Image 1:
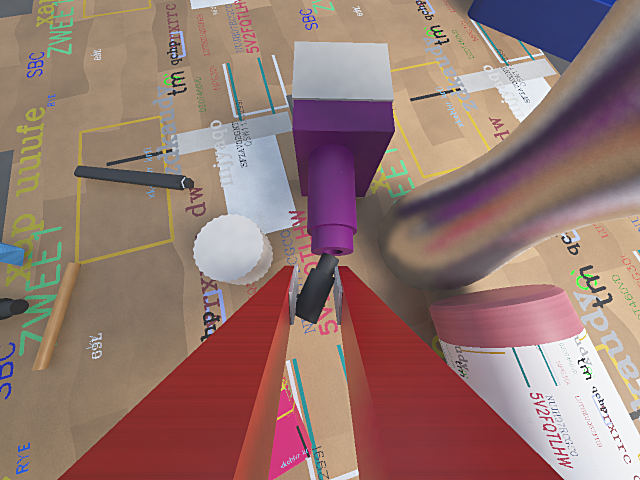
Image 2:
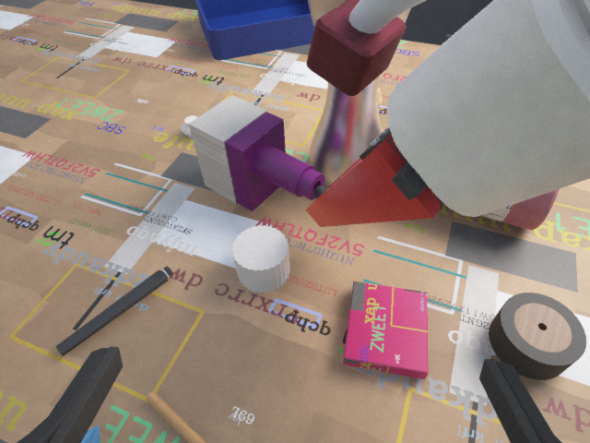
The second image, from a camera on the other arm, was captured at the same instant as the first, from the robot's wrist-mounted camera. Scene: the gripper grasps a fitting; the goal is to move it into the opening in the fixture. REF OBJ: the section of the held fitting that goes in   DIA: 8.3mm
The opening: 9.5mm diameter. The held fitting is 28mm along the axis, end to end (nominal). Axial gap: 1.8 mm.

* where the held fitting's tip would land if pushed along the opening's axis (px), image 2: [316, 189]
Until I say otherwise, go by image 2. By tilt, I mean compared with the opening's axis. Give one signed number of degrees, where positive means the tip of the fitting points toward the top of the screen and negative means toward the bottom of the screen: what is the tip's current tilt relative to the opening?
19
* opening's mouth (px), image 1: [332, 252]
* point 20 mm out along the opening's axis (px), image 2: [341, 200]
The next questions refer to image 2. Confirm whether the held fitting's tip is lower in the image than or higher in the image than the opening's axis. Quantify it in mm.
lower, 1.3 mm
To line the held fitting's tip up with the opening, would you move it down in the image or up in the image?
up
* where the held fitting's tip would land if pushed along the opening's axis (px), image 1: [330, 252]
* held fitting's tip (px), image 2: [318, 190]
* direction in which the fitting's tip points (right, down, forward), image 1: [0.41, -0.88, 0.24]
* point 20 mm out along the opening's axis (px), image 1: [332, 298]
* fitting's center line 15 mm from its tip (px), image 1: [317, 287]
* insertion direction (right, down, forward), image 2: [-0.79, -0.45, 0.42]
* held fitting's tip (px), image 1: [330, 256]
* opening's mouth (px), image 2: [316, 187]
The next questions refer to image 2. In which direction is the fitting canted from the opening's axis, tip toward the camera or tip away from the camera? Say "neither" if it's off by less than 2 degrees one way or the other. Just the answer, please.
away
